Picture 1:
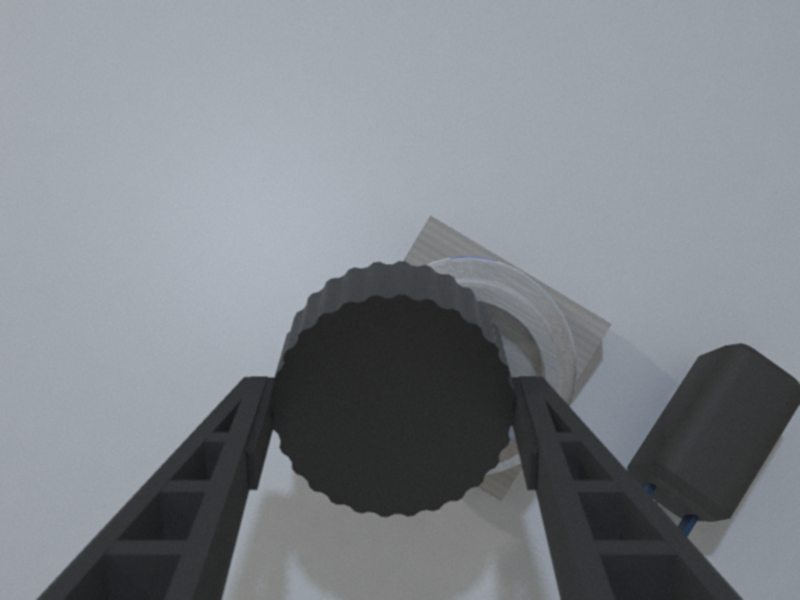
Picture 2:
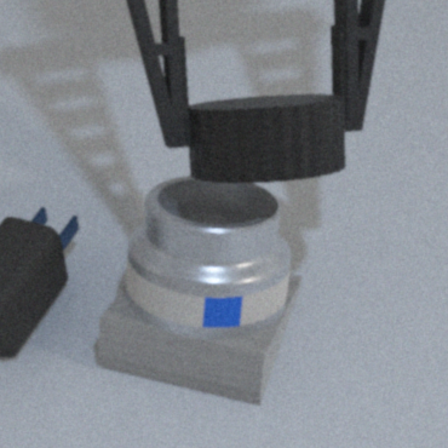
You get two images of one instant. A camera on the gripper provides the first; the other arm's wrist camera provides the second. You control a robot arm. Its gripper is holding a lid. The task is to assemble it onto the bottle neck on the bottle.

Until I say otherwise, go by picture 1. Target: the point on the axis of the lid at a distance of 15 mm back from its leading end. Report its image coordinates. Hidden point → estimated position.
(393, 397)
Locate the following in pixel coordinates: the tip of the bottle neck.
(466, 378)
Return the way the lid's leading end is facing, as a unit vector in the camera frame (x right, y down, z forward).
[0.00, -0.33, 0.94]
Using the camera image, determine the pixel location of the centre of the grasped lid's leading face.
(393, 367)
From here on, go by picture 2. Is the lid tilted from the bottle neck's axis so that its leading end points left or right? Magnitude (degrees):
Right, 8 deg
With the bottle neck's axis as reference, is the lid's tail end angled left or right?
Left
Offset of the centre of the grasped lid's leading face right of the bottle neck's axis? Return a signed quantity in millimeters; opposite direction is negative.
15.5
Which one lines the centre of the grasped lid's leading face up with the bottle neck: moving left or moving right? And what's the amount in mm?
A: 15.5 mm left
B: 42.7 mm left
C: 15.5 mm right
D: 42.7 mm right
A
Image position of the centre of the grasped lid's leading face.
(267, 170)
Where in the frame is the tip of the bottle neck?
(212, 200)
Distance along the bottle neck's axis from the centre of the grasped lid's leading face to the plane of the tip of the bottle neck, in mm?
10.7 mm
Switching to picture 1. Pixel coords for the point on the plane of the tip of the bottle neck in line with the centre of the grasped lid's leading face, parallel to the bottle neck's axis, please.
(397, 360)
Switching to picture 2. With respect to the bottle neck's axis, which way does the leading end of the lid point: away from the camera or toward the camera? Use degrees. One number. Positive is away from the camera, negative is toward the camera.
-14
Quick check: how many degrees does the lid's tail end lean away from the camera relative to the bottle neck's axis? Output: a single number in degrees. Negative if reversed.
14
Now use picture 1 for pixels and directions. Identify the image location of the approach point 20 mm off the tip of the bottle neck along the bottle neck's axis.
(466, 392)
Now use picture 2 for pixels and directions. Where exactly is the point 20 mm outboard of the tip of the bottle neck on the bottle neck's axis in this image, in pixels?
(217, 138)
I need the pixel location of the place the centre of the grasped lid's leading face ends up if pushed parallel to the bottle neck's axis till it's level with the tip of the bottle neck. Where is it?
(263, 203)
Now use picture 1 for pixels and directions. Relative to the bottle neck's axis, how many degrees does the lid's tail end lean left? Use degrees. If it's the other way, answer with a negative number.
-3
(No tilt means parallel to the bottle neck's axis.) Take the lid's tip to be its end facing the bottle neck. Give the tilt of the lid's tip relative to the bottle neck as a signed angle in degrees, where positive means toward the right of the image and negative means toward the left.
-3°
